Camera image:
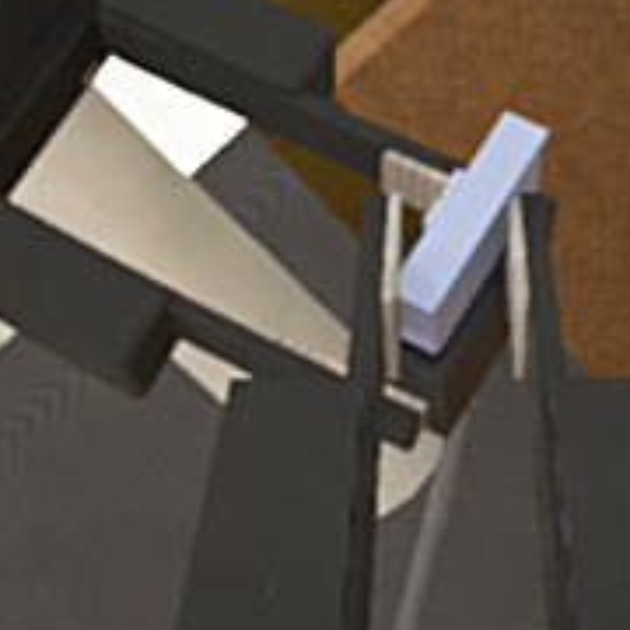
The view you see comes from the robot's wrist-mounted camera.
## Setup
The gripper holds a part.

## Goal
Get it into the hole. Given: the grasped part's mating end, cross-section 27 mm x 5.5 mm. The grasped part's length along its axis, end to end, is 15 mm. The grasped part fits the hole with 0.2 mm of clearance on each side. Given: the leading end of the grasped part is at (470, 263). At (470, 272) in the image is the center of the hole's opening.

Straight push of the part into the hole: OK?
Yes. It's lined up and straight, so slide it straight in.
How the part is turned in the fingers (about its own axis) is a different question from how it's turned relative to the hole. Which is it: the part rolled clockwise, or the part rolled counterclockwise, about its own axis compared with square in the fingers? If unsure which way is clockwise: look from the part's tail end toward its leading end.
Clockwise
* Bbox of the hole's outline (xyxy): [398, 185, 538, 365]
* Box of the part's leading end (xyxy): [399, 176, 537, 356]
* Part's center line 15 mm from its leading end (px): (470, 208)
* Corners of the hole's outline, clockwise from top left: (501, 185), (538, 203), (437, 365), (398, 345)
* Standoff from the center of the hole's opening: 3 mm
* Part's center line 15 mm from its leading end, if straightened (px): (470, 208)
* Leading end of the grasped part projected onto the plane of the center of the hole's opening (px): (470, 272)
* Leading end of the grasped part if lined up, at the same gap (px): (470, 263)
